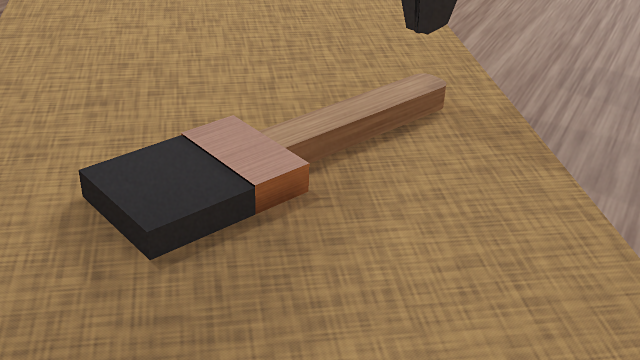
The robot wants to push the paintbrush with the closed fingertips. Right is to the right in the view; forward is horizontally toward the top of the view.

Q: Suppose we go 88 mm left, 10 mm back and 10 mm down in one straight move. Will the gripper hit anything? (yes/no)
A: no
